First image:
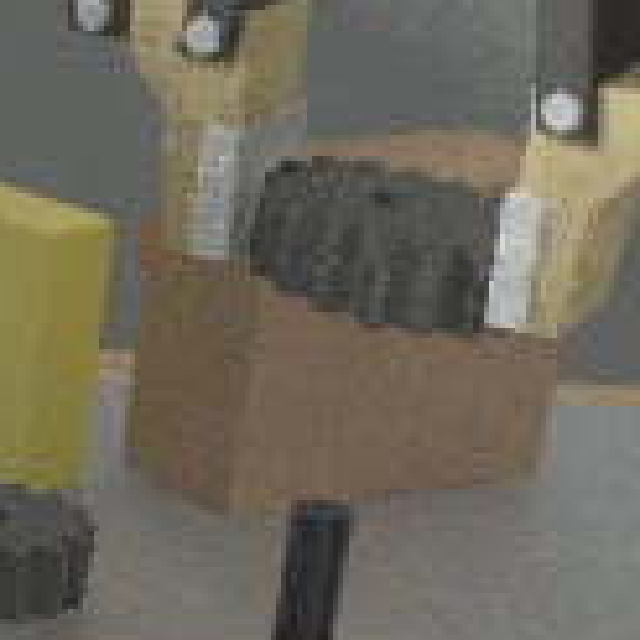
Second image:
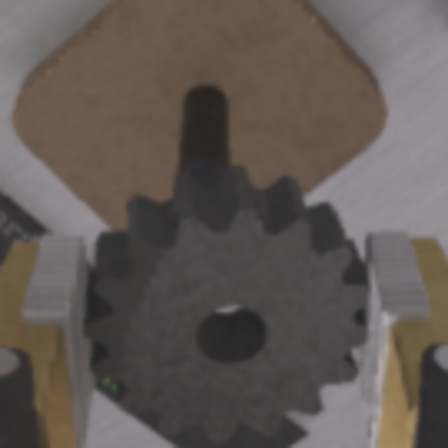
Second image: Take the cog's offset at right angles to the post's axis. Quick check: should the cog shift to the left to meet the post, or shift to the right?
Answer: It should shift to the left.
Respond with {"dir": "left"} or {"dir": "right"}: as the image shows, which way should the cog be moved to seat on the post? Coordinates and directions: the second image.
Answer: {"dir": "left"}
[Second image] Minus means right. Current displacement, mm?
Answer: -3 mm
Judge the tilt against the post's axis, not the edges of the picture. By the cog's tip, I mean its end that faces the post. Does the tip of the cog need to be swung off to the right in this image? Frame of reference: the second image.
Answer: Yes.
